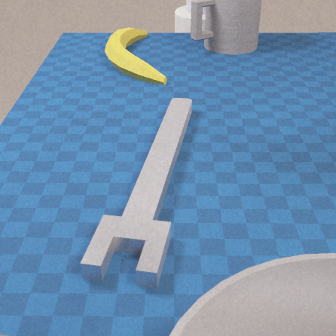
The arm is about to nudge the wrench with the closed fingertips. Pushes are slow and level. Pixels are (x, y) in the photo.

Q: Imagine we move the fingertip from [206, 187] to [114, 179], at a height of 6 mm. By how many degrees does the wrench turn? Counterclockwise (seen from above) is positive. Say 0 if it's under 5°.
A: -18
